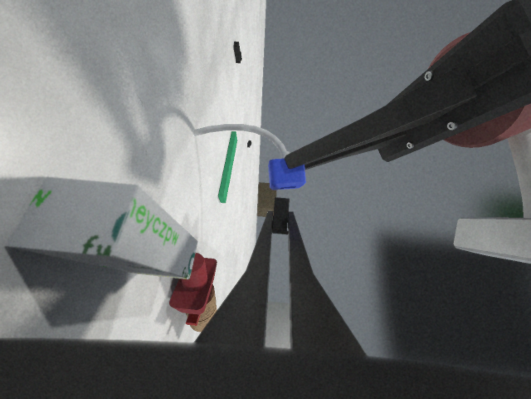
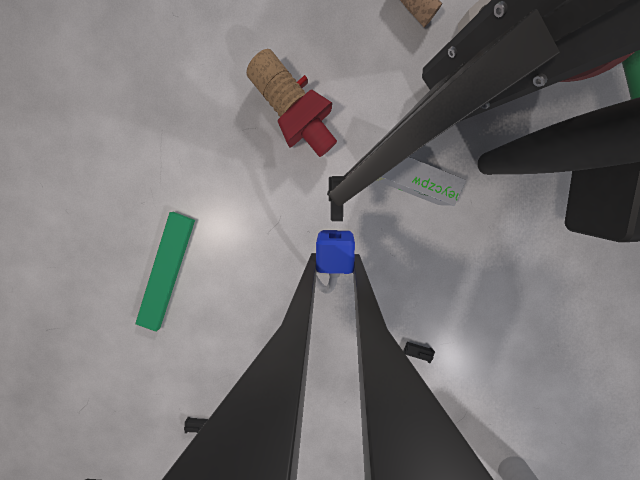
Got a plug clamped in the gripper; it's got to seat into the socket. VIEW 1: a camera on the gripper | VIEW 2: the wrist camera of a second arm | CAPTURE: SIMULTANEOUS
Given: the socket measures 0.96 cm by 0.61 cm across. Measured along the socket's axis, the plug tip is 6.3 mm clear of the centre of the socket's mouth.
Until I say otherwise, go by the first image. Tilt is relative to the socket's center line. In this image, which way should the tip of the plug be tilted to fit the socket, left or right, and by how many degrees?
Left, 9 degrees

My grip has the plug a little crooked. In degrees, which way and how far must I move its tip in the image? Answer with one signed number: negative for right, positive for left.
9°
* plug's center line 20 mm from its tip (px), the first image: (279, 230)
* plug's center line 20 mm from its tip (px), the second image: (337, 180)
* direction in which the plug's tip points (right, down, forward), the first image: [0.09, -0.99, 0.08]
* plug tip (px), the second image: (336, 220)
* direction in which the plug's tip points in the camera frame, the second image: [-0.01, 0.99, 0.15]
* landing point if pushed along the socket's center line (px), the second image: (336, 232)
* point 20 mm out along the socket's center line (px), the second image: (336, 194)

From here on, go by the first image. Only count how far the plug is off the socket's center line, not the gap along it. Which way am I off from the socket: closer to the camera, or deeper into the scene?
Closer to the camera.
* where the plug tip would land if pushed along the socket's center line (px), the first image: (281, 187)
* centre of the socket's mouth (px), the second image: (335, 235)

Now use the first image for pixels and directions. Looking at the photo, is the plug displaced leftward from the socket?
Yes

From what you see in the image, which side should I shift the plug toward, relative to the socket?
The right
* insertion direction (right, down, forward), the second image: [0.00, 0.95, 0.31]
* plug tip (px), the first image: (282, 198)
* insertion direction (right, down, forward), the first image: [-0.08, -0.99, 0.08]
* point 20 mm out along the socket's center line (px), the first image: (291, 219)
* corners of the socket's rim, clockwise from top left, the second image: (329, 232), (341, 232), (341, 238), (328, 238)
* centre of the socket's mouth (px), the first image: (288, 187)

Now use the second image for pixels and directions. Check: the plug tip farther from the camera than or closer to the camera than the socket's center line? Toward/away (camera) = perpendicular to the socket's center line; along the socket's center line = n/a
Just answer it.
farther

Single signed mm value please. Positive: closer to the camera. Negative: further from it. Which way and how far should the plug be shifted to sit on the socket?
4.5
